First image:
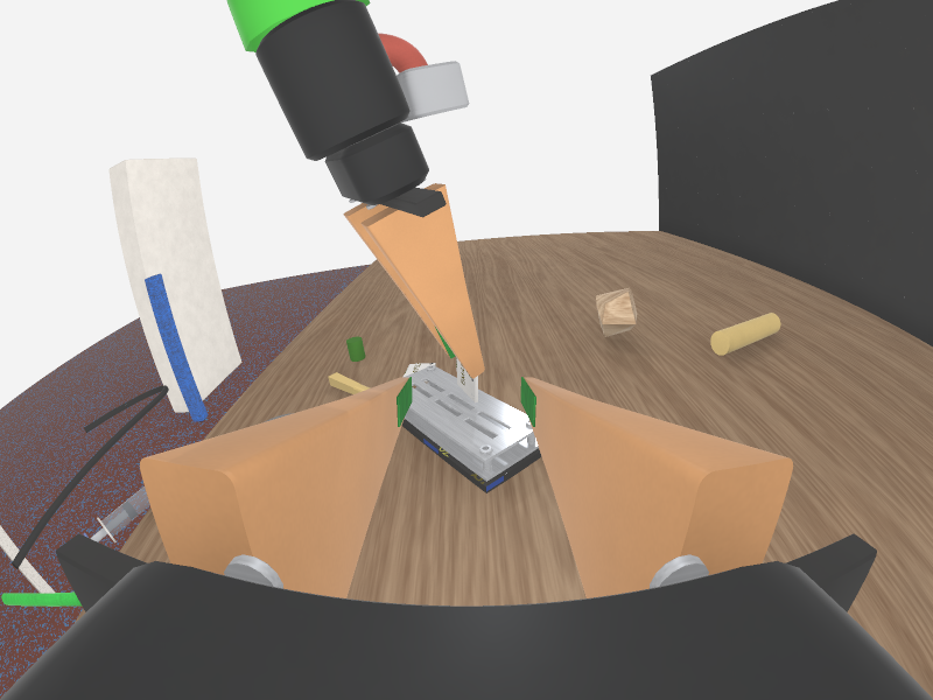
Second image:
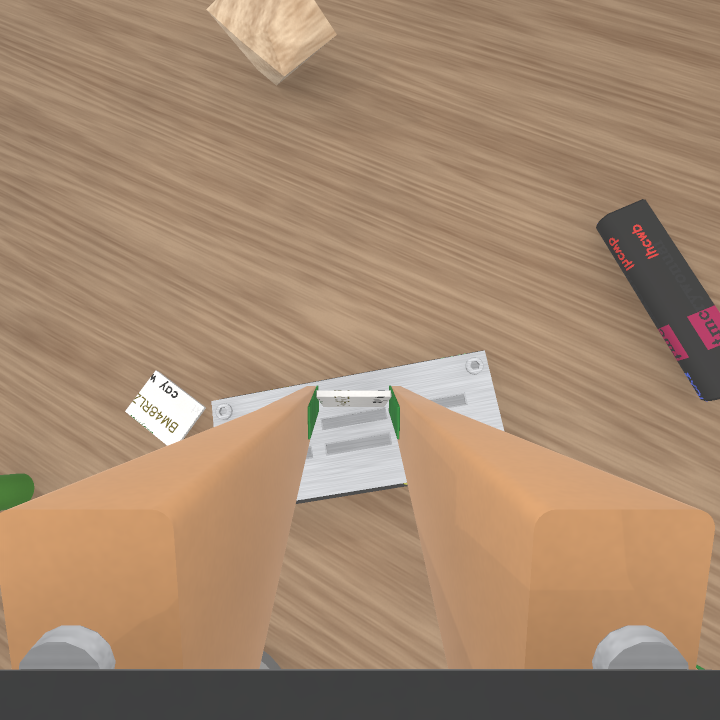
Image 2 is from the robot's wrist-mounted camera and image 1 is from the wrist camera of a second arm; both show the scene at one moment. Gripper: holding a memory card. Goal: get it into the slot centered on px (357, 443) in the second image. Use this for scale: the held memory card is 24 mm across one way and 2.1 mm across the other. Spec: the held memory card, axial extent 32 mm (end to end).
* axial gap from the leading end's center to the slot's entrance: 4.1 mm
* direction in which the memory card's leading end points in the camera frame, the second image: [0.00, 0.22, 0.98]
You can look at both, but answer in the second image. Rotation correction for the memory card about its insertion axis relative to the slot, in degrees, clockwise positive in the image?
-9
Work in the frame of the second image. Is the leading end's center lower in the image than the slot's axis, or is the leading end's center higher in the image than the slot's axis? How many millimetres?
15.4 mm higher
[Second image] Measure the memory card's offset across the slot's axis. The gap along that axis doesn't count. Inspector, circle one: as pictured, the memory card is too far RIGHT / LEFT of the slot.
Left
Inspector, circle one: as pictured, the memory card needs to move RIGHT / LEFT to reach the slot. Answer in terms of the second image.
Right
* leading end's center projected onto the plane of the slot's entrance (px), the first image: [468, 398]
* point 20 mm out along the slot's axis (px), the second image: [351, 444]
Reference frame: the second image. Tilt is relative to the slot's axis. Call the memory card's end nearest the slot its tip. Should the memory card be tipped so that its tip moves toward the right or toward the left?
Its tip should move toward the right.
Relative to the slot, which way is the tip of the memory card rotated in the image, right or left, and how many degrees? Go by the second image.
Left, 7 degrees
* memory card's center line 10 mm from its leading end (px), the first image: [467, 380]
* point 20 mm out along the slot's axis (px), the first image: [444, 379]
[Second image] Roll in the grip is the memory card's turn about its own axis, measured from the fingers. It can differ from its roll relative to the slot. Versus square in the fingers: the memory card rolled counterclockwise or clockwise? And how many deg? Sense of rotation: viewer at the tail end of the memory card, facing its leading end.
0 degrees
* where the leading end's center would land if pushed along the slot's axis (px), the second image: [354, 405]
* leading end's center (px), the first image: [467, 393]
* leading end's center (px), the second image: [353, 404]
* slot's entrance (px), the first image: [447, 407]
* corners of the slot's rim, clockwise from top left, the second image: [325, 444], [388, 433], [390, 443], [327, 454]
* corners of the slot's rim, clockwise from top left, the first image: [434, 400], [438, 398], [462, 413], [457, 416]
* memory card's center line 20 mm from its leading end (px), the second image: [353, 398]
